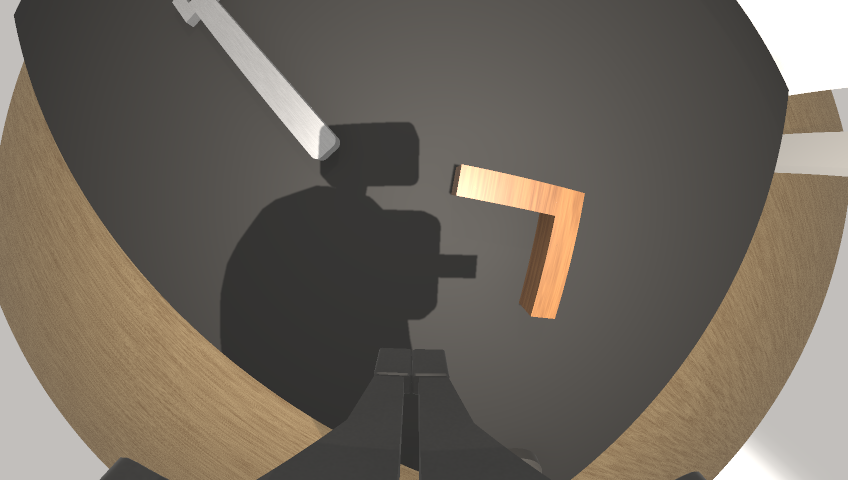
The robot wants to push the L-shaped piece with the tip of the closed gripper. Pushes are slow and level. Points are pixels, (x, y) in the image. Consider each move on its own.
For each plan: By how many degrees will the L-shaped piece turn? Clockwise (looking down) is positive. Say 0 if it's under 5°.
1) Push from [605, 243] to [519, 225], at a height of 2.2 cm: 0
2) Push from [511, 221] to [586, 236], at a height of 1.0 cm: 0
